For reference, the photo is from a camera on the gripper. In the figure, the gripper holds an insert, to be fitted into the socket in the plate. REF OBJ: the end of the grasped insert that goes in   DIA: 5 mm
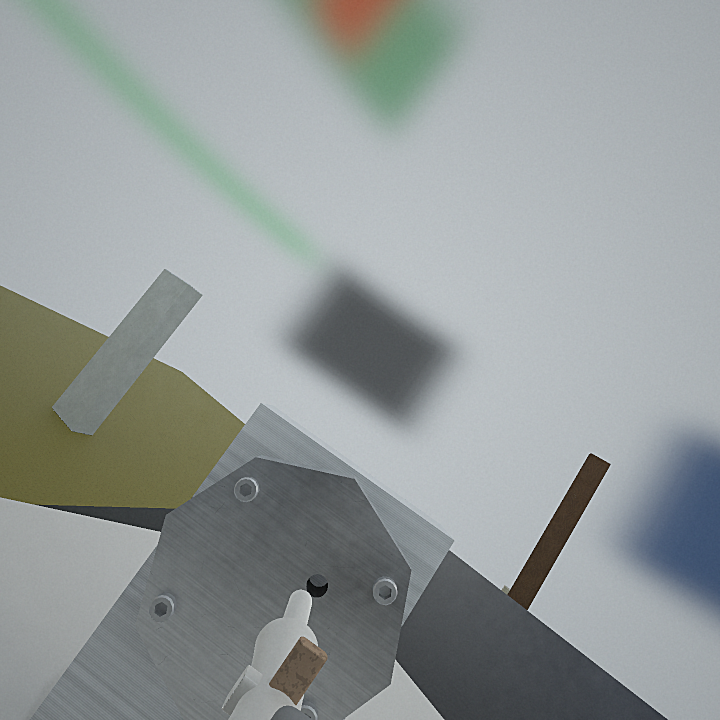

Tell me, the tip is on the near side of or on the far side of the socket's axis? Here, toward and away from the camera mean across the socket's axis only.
near side
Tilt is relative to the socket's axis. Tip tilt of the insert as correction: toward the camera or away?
As correction, the tip should be tilted 6.0° away from the camera.
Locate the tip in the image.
(300, 600)
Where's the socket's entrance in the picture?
(317, 585)
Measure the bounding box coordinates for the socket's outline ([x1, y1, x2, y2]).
[306, 574, 328, 597]
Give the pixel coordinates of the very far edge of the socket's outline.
(314, 597)
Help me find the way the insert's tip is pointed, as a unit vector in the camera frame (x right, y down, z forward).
[0.01, 0.05, 1.00]
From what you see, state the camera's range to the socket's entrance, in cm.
12.2 cm
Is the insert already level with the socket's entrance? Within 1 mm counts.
no
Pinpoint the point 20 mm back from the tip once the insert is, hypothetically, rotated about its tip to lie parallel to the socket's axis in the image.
(285, 652)
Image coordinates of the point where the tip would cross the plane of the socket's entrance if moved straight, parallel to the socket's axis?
(310, 569)
